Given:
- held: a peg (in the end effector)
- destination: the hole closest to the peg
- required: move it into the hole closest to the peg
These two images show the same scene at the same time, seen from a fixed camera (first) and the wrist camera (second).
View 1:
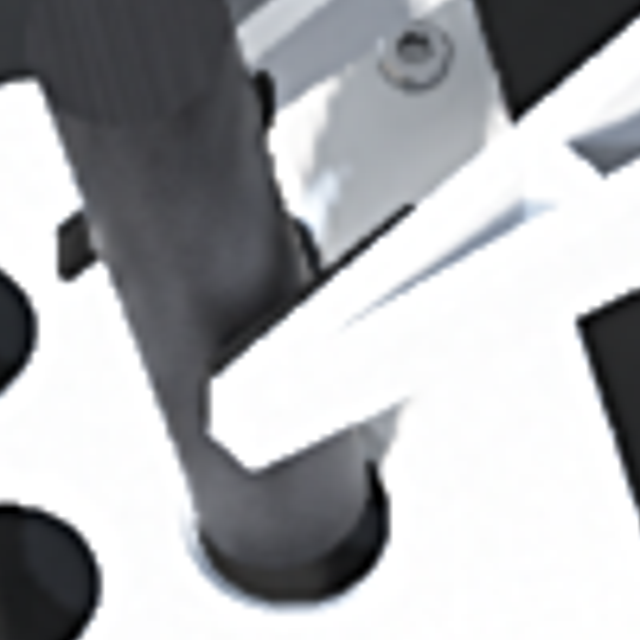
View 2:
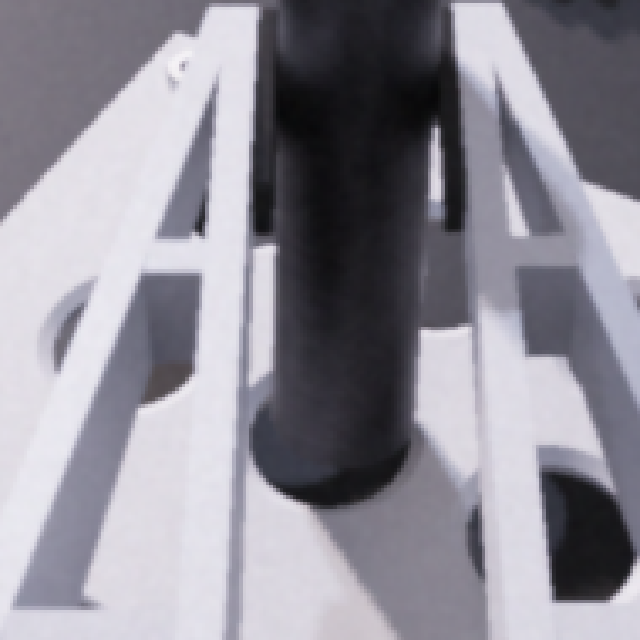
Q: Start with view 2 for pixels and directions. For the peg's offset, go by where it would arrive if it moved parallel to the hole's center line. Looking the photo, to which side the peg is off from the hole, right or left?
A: Right
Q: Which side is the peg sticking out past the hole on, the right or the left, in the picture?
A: right
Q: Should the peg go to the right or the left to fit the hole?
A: It should go to the left.
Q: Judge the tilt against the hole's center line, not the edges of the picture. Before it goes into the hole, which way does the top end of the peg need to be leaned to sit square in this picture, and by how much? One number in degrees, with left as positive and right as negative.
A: 3°
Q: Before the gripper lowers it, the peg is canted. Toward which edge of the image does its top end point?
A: Right
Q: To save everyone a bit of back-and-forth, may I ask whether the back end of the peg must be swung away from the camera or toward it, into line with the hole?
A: Toward
